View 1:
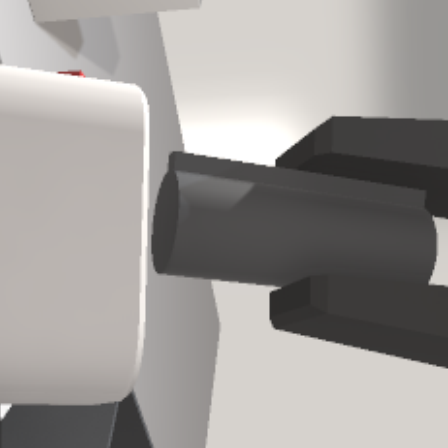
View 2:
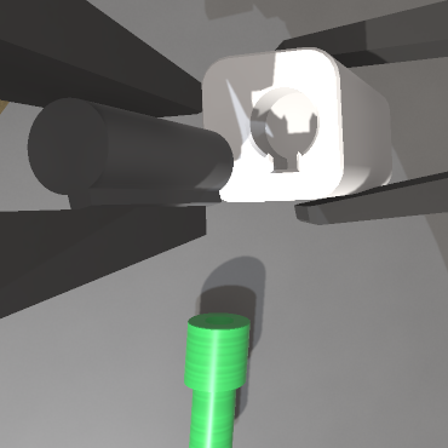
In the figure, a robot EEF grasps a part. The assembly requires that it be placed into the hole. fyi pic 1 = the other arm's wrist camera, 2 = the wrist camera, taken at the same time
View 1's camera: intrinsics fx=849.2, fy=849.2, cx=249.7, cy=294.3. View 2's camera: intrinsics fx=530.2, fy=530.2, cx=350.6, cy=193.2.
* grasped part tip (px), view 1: (164, 221)
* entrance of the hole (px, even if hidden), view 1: (120, 256)
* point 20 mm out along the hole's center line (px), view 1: (334, 273)
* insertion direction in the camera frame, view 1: [-0.94, -0.06, -0.34]
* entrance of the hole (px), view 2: (281, 122)
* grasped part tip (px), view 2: (203, 162)
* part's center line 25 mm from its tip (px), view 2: (89, 149)
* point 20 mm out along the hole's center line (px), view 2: (223, 107)
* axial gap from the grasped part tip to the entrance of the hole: 6.6 mm
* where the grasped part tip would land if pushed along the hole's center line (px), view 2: (223, 163)
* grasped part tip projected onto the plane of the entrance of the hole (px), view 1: (98, 215)

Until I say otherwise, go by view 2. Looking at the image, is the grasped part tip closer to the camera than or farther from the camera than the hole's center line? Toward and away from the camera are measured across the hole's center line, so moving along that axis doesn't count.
farther

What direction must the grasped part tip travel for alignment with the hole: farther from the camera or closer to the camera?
closer

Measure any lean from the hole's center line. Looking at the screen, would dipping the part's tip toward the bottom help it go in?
No

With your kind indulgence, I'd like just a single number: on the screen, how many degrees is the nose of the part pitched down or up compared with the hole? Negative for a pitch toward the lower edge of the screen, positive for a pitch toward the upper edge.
-2.1°

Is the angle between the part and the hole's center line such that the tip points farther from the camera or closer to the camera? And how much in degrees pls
closer, 0.5°

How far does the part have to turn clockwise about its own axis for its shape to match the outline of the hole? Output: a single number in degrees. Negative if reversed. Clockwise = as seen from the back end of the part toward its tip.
13.8

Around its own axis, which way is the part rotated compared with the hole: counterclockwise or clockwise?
counterclockwise

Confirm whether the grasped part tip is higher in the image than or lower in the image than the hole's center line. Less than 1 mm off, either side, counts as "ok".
lower

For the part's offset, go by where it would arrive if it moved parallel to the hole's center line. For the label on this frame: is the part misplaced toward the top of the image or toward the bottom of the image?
Bottom
